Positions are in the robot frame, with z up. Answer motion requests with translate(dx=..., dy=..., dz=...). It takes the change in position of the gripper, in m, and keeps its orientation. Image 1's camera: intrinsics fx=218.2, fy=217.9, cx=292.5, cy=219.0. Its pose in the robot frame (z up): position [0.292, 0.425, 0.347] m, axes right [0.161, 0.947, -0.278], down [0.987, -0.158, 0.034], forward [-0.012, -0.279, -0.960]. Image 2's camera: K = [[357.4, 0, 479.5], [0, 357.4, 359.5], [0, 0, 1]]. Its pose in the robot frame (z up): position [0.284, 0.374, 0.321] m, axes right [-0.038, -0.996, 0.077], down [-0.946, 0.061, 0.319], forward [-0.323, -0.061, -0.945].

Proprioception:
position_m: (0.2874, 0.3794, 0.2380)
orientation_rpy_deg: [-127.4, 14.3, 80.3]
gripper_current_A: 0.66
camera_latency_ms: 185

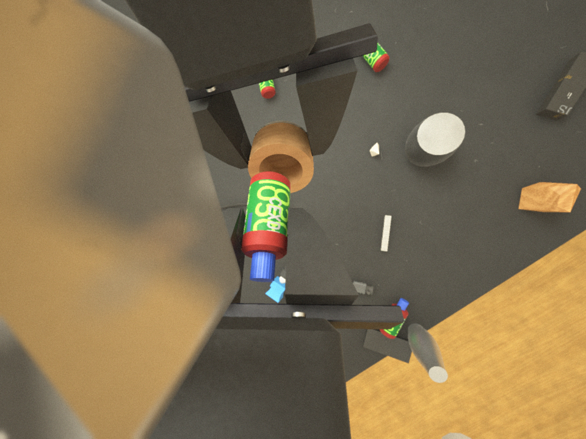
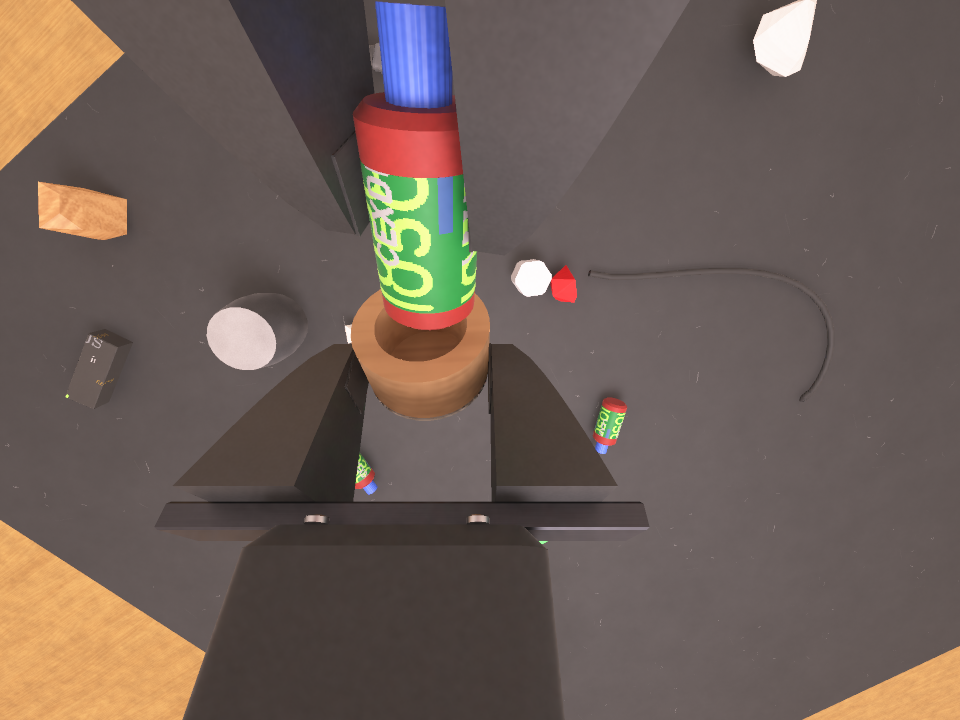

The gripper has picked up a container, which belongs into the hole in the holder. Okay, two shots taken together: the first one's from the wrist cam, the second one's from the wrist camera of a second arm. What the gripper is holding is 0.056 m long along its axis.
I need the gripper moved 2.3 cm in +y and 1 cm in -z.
translate(dx=0.0000, dy=0.0230, dz=-0.0100)

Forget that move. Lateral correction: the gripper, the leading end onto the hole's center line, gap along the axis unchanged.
translate(dx=0.0025, dy=0.0039, dz=-0.0036)
